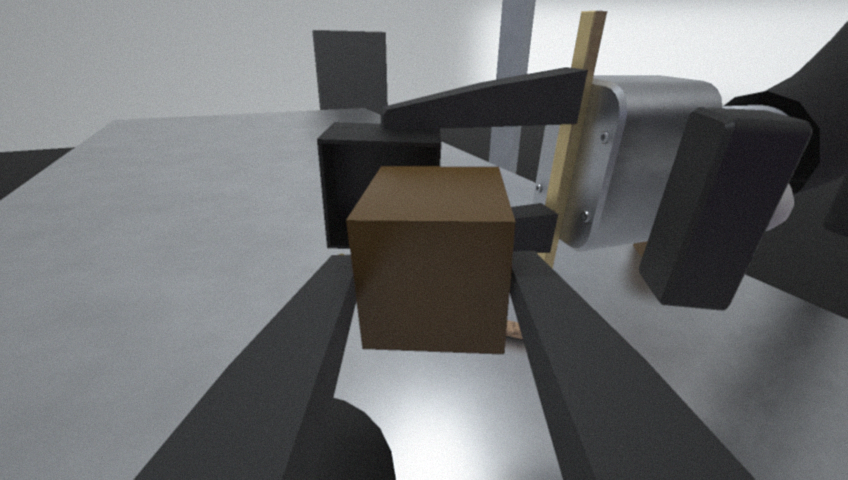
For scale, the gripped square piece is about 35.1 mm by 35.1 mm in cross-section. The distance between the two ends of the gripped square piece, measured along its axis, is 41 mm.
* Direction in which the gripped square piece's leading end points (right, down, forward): [0.09, -0.44, 0.89]
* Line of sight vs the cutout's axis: 23°
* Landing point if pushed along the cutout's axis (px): (438, 204)
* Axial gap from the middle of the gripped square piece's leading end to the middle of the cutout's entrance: 13.2 mm
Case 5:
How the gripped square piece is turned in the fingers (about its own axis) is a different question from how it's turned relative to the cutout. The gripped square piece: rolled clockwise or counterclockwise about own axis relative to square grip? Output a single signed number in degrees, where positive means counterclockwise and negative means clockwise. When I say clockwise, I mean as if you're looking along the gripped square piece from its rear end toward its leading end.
0
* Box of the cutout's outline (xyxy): [321, 143, 437, 248]
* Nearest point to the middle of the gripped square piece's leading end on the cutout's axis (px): (375, 215)
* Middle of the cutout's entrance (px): (380, 199)
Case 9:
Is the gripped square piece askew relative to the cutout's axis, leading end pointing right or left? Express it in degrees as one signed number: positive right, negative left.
5
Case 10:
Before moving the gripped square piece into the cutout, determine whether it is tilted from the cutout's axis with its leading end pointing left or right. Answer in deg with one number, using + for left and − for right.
-5
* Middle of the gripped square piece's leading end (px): (439, 220)
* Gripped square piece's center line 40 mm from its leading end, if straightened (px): (444, 294)
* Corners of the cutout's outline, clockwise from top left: (321, 143), (437, 147), (432, 248), (330, 245)
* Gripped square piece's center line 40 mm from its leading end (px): (431, 290)
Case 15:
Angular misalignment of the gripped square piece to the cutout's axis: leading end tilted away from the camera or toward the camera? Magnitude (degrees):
Away, 1°
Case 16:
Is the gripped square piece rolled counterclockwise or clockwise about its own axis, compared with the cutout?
Counterclockwise
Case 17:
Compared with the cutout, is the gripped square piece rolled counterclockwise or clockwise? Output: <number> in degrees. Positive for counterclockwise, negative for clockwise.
3
